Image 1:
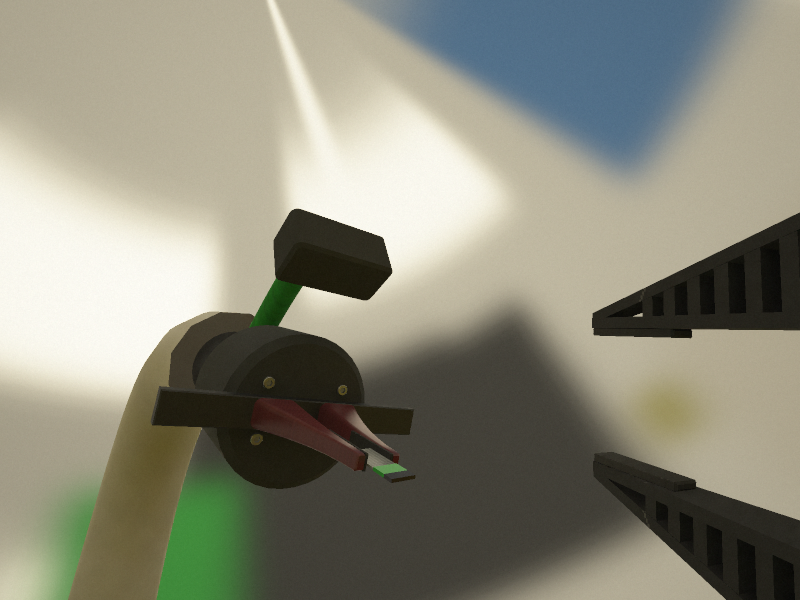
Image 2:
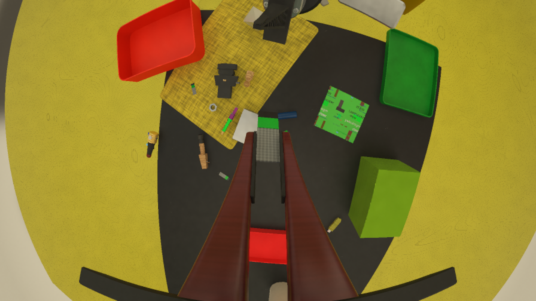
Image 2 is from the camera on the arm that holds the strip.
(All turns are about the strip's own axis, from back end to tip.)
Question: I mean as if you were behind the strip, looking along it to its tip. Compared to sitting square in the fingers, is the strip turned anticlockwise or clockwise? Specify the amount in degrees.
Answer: clockwise, 7°
